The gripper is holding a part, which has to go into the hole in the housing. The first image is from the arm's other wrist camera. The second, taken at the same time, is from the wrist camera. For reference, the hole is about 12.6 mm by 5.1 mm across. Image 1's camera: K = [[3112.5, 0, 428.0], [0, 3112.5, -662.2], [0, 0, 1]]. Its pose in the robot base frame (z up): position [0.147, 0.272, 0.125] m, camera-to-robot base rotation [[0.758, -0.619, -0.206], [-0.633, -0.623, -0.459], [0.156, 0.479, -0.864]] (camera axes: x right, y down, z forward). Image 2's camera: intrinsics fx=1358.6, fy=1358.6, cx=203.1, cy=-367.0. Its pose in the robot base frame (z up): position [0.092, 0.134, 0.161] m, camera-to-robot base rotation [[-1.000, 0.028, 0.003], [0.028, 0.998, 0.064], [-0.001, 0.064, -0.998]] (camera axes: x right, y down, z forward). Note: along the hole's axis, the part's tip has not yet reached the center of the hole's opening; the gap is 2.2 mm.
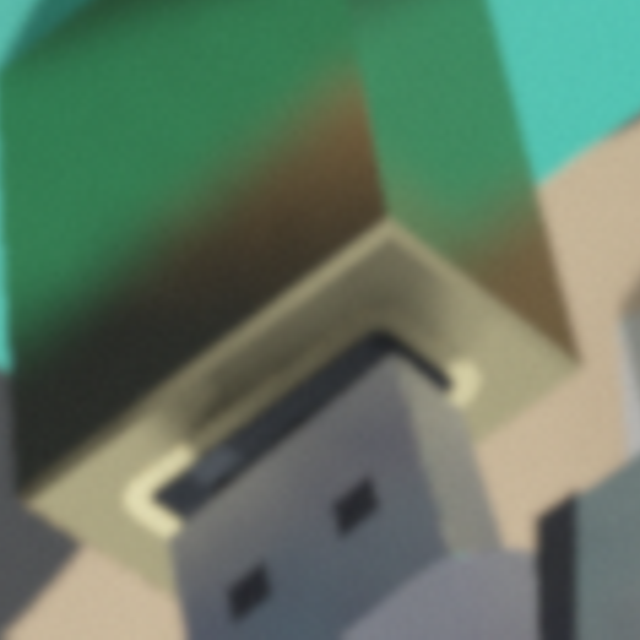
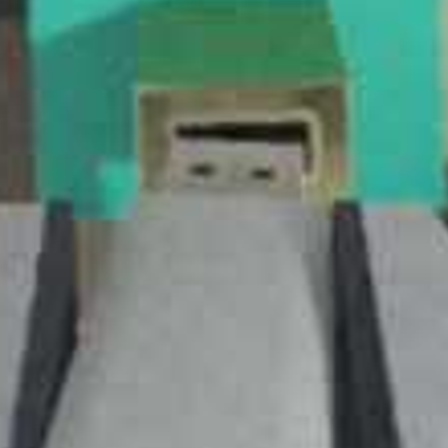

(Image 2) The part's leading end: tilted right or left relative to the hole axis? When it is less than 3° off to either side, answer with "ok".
Right

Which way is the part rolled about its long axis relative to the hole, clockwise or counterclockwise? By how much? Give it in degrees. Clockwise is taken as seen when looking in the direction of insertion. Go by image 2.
Clockwise, 2°

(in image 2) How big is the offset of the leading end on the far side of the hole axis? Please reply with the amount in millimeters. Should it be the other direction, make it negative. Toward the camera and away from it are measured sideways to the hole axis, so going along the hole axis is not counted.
0.4

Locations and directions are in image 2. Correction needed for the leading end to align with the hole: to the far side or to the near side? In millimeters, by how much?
Near side, 0.4 mm

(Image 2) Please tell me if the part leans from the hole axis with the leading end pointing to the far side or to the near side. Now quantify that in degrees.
Near side, 2°

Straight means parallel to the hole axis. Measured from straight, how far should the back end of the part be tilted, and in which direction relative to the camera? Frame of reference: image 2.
2°, toward the camera
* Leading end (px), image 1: (313, 471)
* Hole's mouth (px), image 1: (302, 439)
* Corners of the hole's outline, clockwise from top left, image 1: (142, 496), (380, 321), (462, 383), (227, 553)
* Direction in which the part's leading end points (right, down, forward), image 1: [-0.21, -0.38, 0.90]
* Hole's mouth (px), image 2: (243, 149)
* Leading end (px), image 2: (238, 164)
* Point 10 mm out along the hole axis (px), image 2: (246, 201)
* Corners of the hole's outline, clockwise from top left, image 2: (174, 124), (311, 120), (312, 174), (176, 177)
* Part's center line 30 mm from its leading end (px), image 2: (201, 378)
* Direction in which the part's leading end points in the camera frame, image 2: [0.11, -0.11, 0.99]
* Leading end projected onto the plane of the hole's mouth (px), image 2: (237, 153)
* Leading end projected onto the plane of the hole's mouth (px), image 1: (306, 427)
